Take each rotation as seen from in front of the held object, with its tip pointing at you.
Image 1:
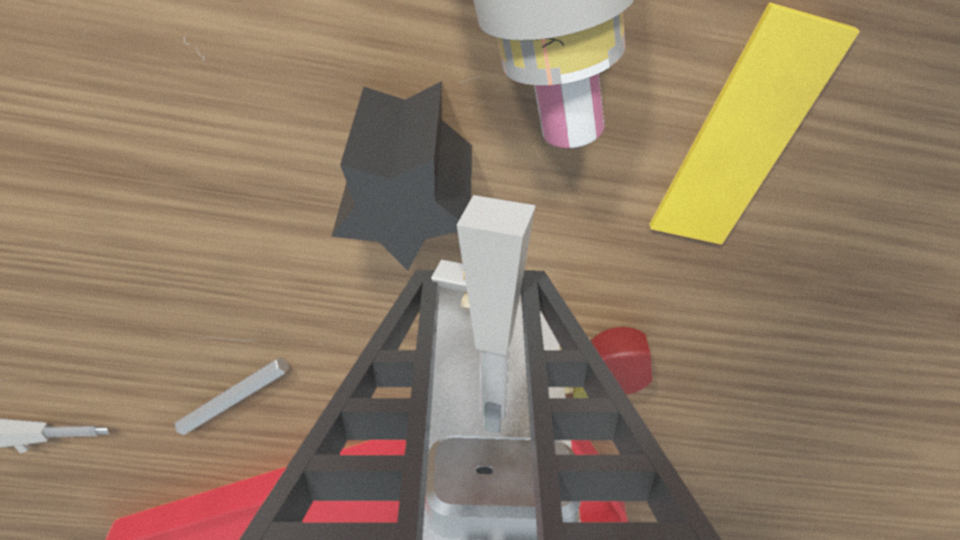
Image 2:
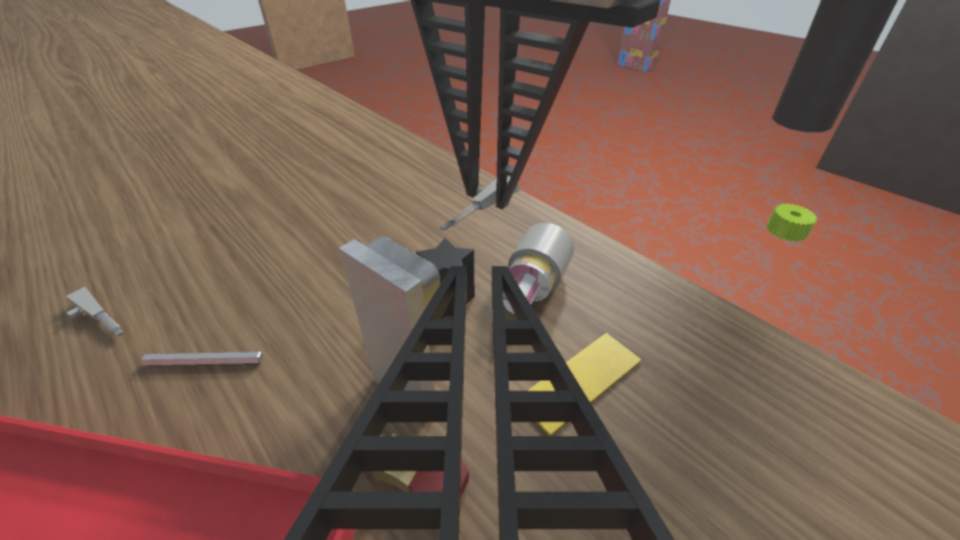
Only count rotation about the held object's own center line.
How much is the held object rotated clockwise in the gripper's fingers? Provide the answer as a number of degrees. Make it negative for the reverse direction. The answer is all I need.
-17
